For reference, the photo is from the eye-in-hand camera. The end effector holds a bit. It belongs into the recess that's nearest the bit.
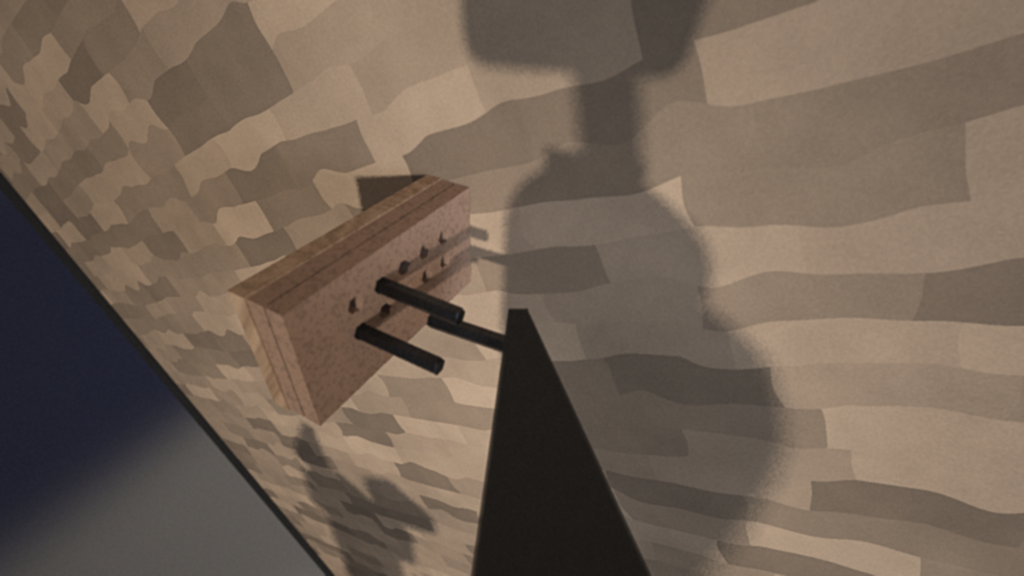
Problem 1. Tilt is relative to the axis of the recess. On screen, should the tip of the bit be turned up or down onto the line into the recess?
up
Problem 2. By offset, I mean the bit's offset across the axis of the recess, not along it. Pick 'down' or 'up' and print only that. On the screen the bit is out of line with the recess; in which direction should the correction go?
down
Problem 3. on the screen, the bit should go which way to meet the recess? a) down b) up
a
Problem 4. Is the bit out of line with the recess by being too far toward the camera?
No
